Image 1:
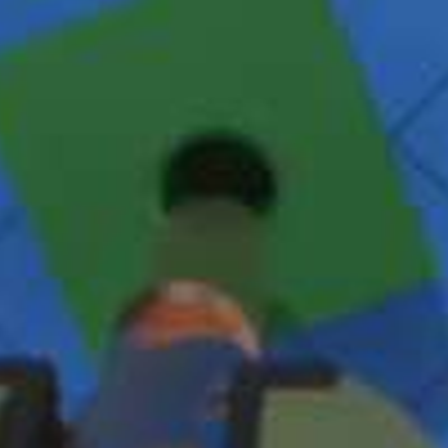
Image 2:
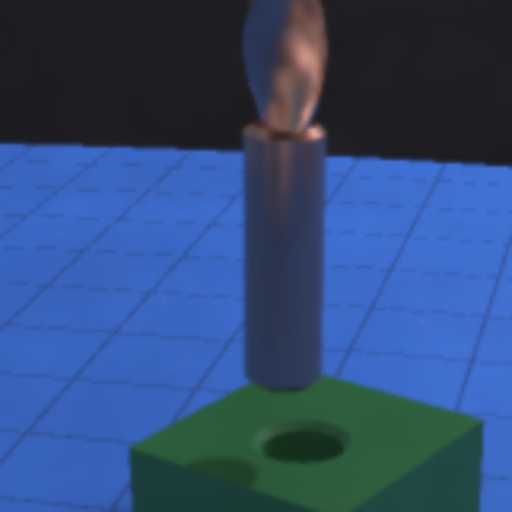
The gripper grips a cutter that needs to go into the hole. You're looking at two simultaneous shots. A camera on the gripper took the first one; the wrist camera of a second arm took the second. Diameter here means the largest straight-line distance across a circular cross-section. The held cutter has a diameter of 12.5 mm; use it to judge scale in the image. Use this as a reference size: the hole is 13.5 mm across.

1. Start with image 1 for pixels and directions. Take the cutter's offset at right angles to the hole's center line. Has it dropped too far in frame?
Yes
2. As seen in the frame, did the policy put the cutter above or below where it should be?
Below
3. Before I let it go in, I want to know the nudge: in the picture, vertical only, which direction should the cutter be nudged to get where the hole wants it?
Up
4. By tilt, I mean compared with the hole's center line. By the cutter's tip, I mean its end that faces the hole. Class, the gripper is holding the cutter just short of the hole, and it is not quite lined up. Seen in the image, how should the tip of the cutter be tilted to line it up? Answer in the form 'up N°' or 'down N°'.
up 2°
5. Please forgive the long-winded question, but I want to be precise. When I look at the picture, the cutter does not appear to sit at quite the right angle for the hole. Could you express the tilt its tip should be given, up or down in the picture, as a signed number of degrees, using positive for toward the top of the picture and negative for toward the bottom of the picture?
+2°
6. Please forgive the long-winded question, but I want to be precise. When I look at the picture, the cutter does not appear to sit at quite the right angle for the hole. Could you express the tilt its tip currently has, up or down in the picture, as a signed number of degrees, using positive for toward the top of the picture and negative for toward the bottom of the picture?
-2°
